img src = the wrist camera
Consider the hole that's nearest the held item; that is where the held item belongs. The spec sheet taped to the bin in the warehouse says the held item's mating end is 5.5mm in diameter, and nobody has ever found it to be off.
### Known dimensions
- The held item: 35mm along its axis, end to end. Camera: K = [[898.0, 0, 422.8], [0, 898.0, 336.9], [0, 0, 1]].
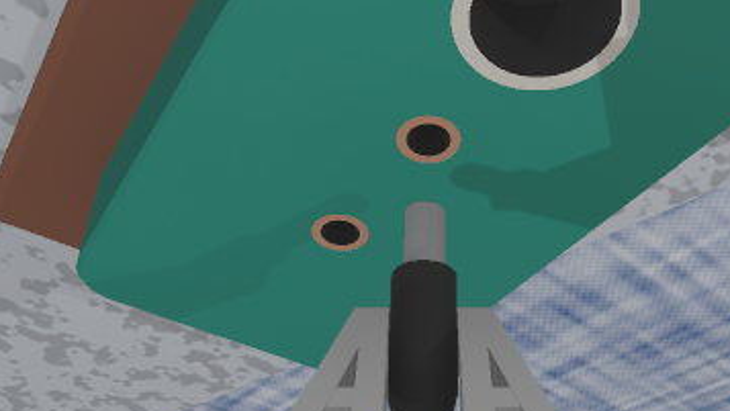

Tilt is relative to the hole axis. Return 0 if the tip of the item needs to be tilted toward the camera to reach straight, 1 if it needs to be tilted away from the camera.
1
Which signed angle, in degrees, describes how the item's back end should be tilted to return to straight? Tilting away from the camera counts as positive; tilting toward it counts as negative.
-5°
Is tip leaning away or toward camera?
toward
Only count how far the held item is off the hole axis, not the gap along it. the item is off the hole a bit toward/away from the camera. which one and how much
away, 6 mm
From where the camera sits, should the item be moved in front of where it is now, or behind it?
in front
